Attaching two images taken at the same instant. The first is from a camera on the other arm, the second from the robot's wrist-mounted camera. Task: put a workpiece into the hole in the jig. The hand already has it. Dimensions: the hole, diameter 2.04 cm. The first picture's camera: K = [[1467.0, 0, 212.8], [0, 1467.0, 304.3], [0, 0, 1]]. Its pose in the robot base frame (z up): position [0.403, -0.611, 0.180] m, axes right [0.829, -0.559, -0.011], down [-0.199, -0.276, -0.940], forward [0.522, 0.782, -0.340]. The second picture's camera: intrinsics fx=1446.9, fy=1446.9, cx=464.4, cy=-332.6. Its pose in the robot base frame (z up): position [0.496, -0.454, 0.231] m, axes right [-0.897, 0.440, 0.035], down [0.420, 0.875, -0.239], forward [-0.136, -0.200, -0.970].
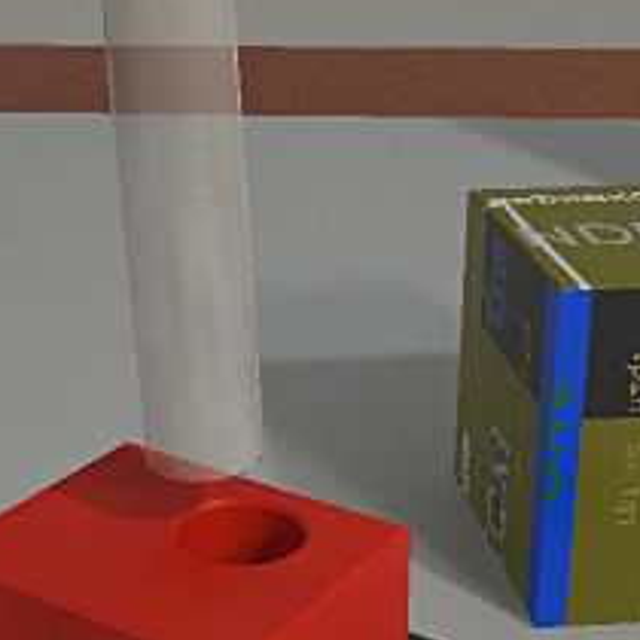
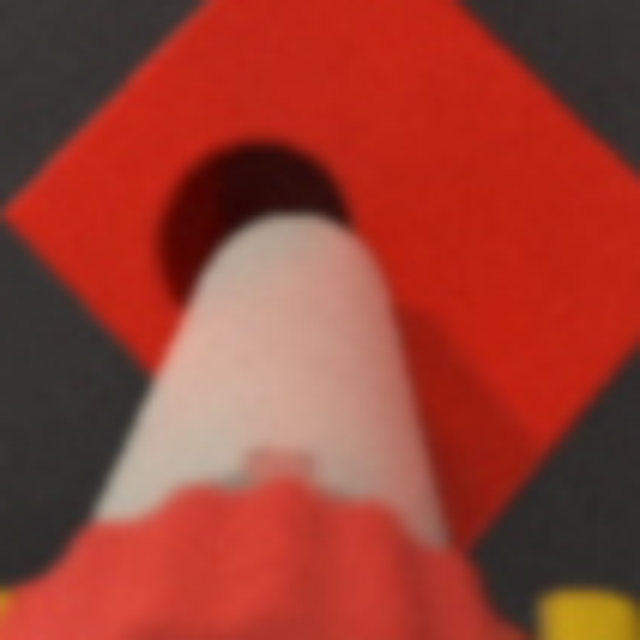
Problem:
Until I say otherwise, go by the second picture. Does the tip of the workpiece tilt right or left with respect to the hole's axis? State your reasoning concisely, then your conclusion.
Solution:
Tip at (291, 316)
50 mm back along its center line: (277, 469)
If it were straight, that would be at (228, 469)
The difference has a component of 48.2 px right
At about 15.61 px/mm, that's 48.2 / 15.61 = 3.1 mm
Its tail end leans asin(3.1 / 50) = 4° that way, so its tip points left
Answer: left

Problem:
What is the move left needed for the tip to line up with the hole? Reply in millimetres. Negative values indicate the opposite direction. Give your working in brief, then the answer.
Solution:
Tip at (291, 316), hole at (256, 245)
Gap along the axis ≈ 10.4 mm
Pushed straight in, it lands at (299, 297)
Its miss has a component of 45.0 px right
Scale that way ≈ 9.55 px/mm
Offset = 45.0 / 9.55 = 4.7 mm
Answer: +4.7

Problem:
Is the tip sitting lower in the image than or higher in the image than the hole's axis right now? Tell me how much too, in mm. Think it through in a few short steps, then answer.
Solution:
Tip at (291, 316), hole at (256, 245)
Gap along the axis ≈ 10.4 mm
Pushed straight in, it lands at (299, 297)
Its miss has a component of 52.0 px down in the image
Scale that way ≈ 10.19 px/mm
Offset = 52.0 / 10.19 = 5.1 mm
Answer: lower, 5.1 mm

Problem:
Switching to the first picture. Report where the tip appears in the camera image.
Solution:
(205, 459)

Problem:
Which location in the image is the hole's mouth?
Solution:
(240, 530)

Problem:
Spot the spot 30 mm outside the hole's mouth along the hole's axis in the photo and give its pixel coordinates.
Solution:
(239, 354)

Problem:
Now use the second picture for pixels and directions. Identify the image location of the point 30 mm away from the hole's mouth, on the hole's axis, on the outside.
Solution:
(219, 297)

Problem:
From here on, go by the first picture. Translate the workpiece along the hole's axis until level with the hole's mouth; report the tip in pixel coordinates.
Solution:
(206, 517)

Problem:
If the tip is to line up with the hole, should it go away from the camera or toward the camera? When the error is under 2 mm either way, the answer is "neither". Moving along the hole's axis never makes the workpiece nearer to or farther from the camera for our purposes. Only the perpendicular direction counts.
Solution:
toward

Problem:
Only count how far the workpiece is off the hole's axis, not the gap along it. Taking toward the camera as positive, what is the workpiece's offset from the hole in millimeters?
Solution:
-4.4 mm
